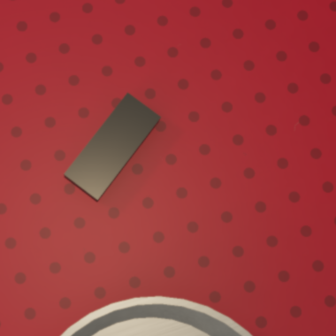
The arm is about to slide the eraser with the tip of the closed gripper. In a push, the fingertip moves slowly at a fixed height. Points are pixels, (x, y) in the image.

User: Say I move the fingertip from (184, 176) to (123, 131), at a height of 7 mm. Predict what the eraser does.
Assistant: It slides, and turns counterclockwise by about 30° (seen from above).
